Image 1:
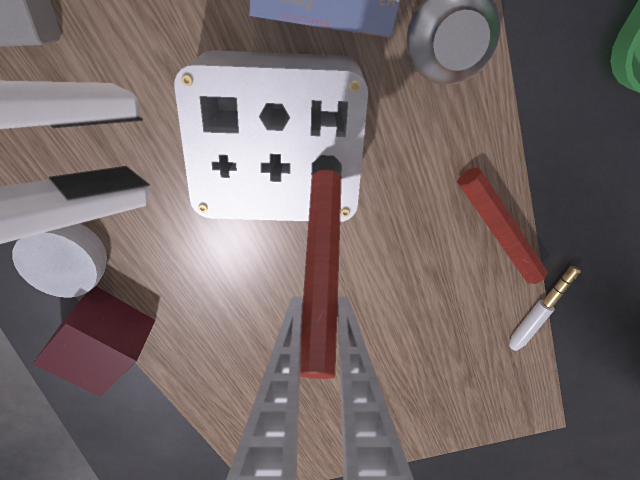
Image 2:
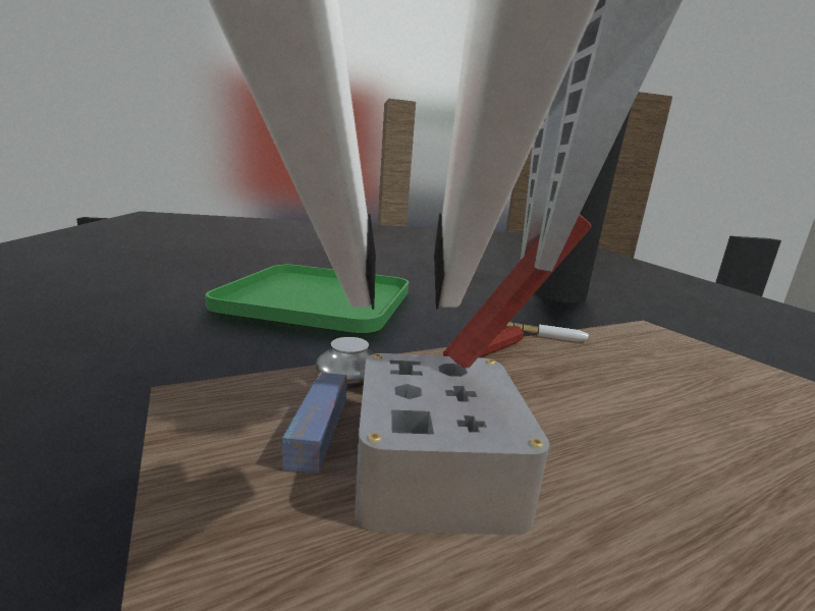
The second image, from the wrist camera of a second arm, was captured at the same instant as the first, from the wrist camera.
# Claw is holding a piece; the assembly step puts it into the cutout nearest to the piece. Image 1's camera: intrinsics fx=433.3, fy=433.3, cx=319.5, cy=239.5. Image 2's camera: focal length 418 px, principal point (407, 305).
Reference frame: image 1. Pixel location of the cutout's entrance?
(326, 169)
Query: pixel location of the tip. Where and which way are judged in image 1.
(326, 178)
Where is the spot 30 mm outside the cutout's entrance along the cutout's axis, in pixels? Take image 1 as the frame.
(327, 201)
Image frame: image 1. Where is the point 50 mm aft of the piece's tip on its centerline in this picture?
(321, 289)
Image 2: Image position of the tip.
(457, 358)
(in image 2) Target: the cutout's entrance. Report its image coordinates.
(452, 369)
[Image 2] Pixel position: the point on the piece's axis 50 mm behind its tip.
(528, 275)
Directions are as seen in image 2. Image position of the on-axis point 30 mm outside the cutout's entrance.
(460, 309)
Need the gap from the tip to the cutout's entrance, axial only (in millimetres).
5.6 mm
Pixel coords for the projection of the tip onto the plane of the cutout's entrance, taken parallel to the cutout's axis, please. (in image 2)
(455, 369)
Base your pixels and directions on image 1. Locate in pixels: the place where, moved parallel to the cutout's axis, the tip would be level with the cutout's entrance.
(326, 172)
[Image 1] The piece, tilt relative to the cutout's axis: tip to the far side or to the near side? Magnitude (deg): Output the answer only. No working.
near side, 32.0°
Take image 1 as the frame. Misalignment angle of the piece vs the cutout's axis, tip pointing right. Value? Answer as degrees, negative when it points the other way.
4.4
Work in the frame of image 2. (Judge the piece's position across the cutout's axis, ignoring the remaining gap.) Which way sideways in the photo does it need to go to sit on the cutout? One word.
left
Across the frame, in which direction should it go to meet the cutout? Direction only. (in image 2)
left
